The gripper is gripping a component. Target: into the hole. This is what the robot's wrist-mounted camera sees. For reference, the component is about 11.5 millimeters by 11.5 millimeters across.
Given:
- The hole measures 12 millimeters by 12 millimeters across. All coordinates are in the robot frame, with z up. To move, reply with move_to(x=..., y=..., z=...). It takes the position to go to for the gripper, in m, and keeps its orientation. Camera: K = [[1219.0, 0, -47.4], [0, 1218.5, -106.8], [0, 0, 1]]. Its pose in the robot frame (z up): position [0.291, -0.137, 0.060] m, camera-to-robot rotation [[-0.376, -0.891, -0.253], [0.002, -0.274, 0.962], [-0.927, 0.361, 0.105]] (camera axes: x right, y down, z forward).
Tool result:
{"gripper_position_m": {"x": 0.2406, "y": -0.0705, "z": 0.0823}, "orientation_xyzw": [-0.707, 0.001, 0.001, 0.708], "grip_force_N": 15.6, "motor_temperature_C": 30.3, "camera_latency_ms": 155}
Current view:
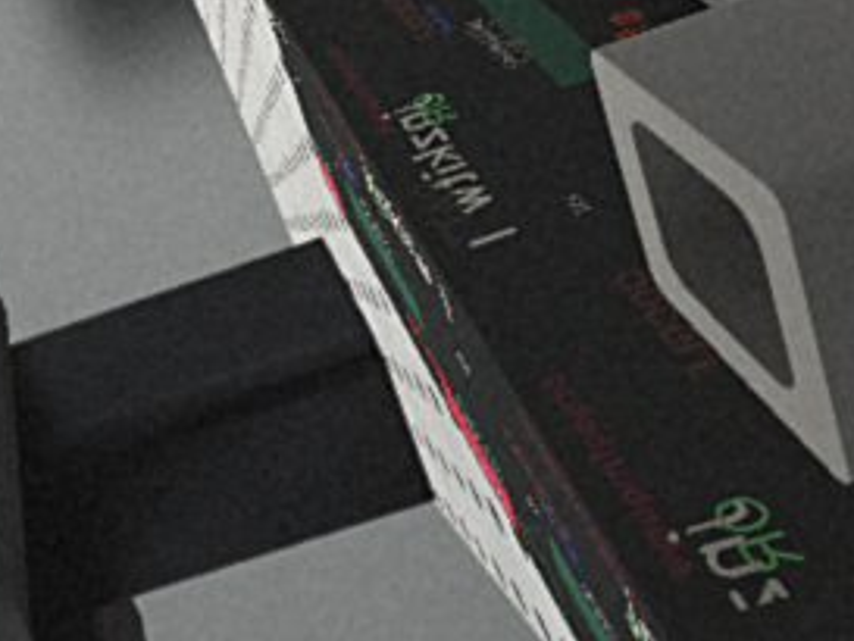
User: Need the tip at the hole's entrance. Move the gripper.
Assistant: move_to(x=0.2407, y=-0.0704, z=0.0634)
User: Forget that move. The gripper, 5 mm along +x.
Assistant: move_to(x=0.2456, y=-0.0705, z=0.0823)
